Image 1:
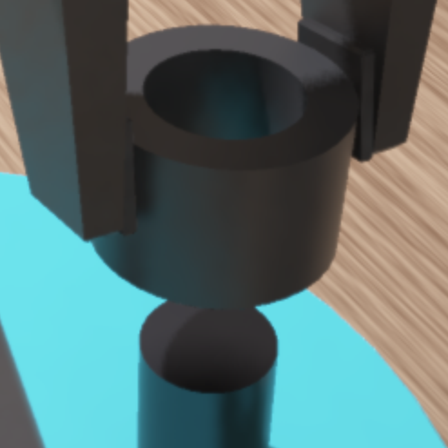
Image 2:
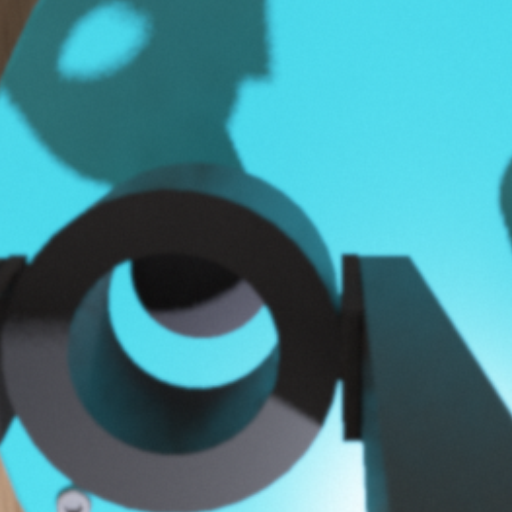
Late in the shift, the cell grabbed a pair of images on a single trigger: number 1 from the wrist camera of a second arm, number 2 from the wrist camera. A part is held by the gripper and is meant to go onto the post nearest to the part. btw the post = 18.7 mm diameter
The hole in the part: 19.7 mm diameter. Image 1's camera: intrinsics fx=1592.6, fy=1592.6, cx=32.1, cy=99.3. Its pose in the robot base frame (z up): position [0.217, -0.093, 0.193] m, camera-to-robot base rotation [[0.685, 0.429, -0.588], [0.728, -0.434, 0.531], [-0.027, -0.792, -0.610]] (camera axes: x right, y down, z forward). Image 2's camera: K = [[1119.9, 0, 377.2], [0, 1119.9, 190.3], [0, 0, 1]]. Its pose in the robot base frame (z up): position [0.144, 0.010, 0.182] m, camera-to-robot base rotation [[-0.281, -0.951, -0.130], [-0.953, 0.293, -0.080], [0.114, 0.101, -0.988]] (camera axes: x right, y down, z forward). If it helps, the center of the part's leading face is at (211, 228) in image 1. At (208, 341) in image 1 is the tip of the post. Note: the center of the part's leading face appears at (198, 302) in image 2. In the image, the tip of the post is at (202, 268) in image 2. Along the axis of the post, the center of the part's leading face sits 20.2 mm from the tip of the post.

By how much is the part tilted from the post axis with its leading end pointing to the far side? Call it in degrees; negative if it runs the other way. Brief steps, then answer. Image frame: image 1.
If it were straight, the part would be seen about 48° from end-on
It's seen about 52° from end-on
Its rear end leans 52 - 48 = 4° to the far side, so its leading end points to the near side
Final answer: -4
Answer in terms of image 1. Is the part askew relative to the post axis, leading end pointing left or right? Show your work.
Leading end at (211, 228)
20 mm back along its center line: (224, 96)
If it were straight, that would be at (218, 103)
The difference has a component of 5.6 px right
At about 8.44 px/mm, that's 5.6 / 8.44 = 0.7 mm
Its rear end leans asin(0.7 / 20) = 2° that way, so its leading end points left
Final answer: Left
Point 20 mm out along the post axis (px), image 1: (214, 230)
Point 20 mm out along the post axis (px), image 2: (195, 298)
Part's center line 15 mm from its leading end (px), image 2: (180, 339)
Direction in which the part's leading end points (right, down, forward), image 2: [-0.04, -0.14, 0.99]
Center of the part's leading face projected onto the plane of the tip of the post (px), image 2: (205, 271)
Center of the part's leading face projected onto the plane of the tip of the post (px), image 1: (205, 340)
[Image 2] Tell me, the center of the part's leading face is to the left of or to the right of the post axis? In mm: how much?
Right, 0.3 mm
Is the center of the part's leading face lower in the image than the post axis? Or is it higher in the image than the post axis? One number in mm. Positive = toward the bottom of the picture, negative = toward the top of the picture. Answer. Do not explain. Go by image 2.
0.4
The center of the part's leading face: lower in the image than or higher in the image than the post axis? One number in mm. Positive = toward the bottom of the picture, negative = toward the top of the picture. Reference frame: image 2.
0.4
